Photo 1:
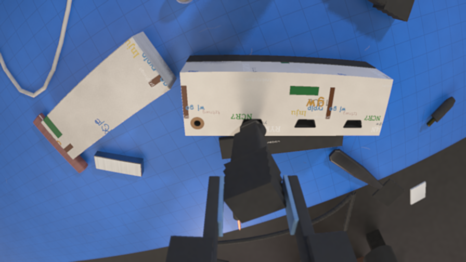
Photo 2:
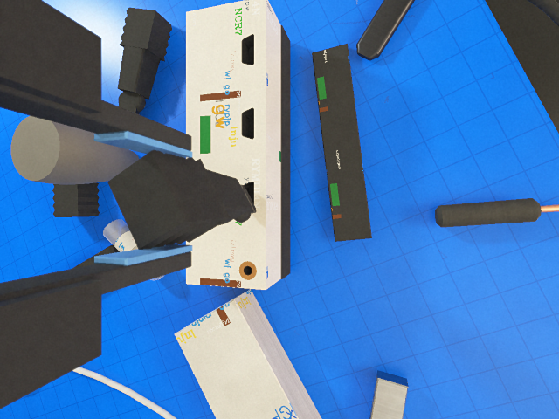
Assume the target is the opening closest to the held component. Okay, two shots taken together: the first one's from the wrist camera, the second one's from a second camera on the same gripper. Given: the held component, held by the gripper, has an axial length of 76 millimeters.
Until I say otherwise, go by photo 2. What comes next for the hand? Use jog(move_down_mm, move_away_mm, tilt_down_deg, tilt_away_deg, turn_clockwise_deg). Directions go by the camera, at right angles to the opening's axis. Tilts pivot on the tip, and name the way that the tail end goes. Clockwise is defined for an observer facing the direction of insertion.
jog(-2.0, 0.2, -1, 0, 28)
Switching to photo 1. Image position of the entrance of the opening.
(252, 123)
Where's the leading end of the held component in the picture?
(249, 123)
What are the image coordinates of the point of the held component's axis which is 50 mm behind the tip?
(252, 168)
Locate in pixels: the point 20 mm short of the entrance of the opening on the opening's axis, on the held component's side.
(254, 138)
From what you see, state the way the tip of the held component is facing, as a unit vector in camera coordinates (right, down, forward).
[0.02, -0.50, 0.87]
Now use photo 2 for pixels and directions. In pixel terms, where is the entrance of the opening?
(247, 197)
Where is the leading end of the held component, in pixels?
(247, 201)
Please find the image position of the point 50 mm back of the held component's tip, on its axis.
(194, 200)
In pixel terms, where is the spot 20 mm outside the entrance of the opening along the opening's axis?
(230, 195)
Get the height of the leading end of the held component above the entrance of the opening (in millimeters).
0 mm
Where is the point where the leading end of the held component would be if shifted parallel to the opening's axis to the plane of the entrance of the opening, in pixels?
(247, 201)
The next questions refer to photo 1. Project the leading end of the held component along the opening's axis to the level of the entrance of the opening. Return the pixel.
(249, 123)
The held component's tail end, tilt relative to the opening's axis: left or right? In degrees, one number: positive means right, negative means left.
-1
